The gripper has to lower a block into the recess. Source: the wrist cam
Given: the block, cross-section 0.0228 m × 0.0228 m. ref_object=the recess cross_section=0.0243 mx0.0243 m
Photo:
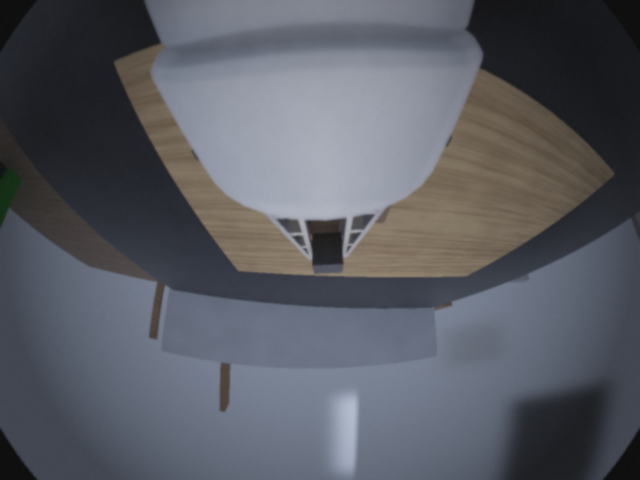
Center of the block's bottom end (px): (326, 238)
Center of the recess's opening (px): (323, 227)
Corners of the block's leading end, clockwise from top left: (311, 233), (341, 231), (340, 243), (313, 244)
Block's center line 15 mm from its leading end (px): (327, 256)
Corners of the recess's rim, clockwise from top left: (306, 219), (340, 218), (339, 234), (309, 234)
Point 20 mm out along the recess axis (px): (323, 251)
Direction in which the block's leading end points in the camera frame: [-0.03, -0.91, 0.41]
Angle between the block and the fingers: 90°
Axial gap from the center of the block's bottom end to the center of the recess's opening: 4.2 mm
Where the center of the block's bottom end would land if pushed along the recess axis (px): (326, 234)
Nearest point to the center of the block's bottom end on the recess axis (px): (323, 231)

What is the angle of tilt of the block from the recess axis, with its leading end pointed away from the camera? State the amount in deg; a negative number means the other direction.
-1

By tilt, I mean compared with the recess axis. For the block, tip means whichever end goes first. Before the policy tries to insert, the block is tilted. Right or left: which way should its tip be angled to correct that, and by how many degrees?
Right, 3 degrees

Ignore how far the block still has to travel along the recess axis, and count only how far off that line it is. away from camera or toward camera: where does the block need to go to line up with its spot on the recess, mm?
toward camera, 11.8 mm

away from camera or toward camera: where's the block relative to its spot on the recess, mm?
away from camera, 11.8 mm
